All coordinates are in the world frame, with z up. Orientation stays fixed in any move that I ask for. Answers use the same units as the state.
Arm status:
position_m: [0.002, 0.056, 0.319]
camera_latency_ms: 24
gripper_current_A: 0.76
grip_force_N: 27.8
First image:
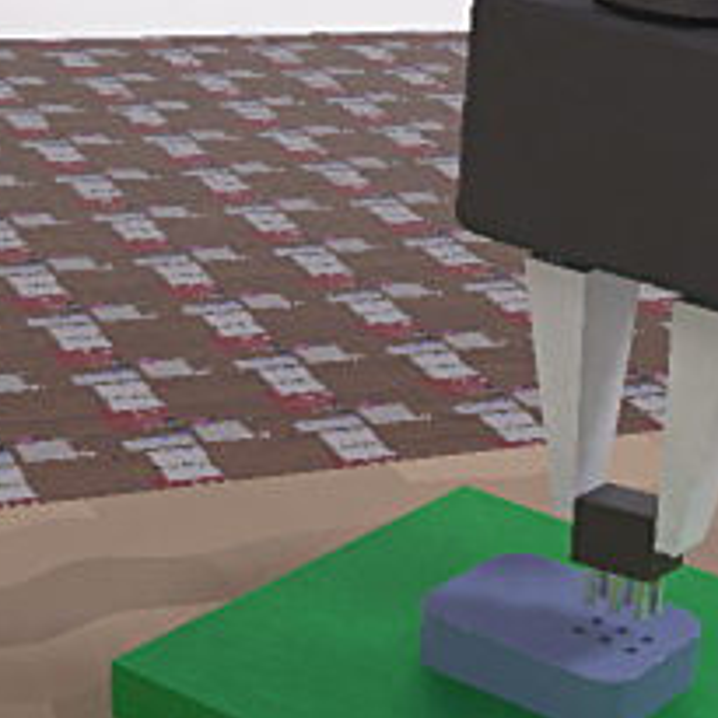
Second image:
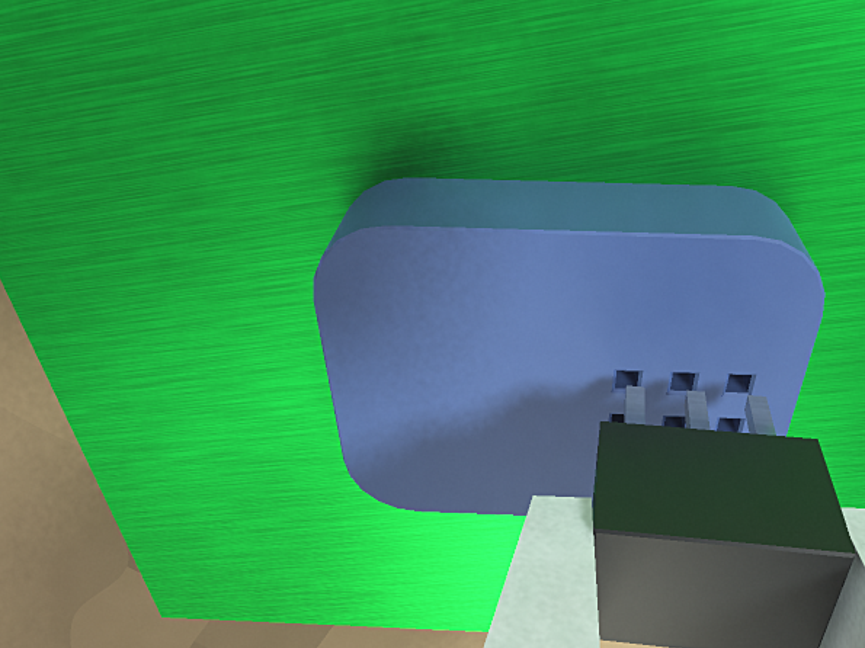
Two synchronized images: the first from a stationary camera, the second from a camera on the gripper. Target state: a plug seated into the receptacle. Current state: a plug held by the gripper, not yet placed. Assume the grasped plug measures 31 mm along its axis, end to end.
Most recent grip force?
27.8 N

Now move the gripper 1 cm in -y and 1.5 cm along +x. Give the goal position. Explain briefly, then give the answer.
Now at [0.002, 0.056, 0.319]
Move by [0.015, -0.010, 0.000]
x: 0.002 + 0.015 = 0.017
y: 0.056 - 0.010 = 0.046
z: 0.319 + 0.000 = 0.319
=> [0.017, 0.046, 0.319]

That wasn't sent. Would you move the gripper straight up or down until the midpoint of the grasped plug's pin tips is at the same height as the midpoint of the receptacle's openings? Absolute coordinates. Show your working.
Now at [0.002, 0.056, 0.319]
Move by [0.000, 0.000, -0.007]
x: 0.002 + 0.000 = 0.002
y: 0.056 + 0.000 = 0.056
z: 0.319 - 0.007 = 0.312
=> [0.002, 0.056, 0.312]
